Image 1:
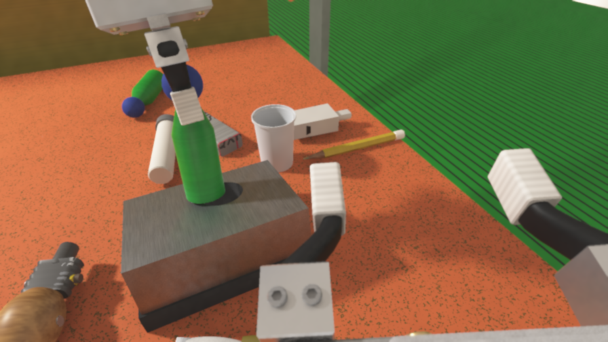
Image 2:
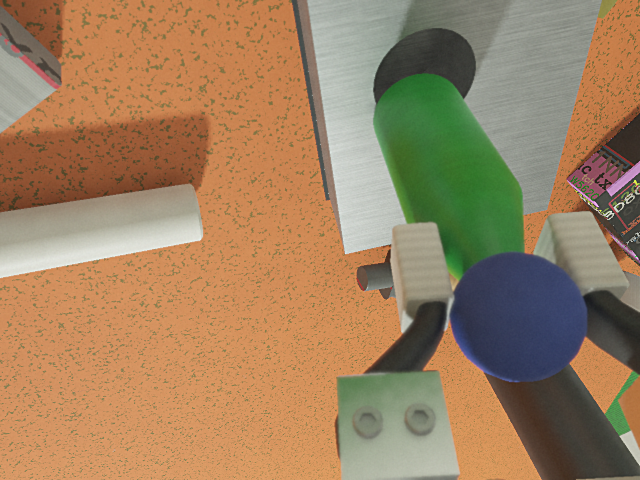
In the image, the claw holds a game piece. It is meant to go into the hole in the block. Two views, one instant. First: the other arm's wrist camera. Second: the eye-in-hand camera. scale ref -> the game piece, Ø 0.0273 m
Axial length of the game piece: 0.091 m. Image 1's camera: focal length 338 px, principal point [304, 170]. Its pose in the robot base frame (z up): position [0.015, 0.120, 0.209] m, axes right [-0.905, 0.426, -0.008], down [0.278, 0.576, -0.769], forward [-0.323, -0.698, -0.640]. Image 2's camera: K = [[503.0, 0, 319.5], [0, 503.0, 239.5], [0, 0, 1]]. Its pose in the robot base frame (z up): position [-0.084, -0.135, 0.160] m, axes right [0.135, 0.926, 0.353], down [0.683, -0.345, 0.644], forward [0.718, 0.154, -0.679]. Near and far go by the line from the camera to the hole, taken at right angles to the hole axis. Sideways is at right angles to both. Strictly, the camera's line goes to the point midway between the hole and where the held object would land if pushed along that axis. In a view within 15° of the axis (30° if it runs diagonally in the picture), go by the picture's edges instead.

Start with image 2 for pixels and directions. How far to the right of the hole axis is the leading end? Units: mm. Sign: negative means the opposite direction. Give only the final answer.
-7.0
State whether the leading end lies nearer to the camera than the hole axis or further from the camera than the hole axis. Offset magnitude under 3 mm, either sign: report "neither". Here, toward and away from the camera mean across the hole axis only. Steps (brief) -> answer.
Image 2: leading end at [416, 115], hole at [424, 80]
Image 1: leading end at [206, 194], hole at [221, 193]
Let g be the gap along the axis, d the offset away from image 2's camera, and s the offset to the right in image 2
s ≈ -7.0 mm
In image 2 it looks 7.2 mm out along the axis: 0.56 g + 0.82 d + 0.03 s = 7.2
In image 1 it looks 2.1 mm out along the axis: 0.86 g - 0.27 d - 0.43 s = 2.1
Solving: g = 1.5 mm, d = 8.0 mm
=> Further
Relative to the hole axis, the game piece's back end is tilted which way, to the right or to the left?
Left
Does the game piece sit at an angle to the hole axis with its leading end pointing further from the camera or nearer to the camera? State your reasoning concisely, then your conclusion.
If it were straight, the game piece would be seen about 37° from end-on
It's seen about 33° from end-on
Its back end leans 37 - 33 = 4° nearer to the camera, so its leading end points further from the camera
=> Further
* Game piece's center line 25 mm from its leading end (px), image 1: [199, 162]
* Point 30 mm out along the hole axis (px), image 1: [212, 156]
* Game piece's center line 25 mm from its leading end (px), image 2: [439, 160]
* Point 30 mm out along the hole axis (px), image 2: [461, 137]
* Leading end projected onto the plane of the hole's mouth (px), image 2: [415, 113]
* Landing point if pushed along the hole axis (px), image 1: [206, 195]
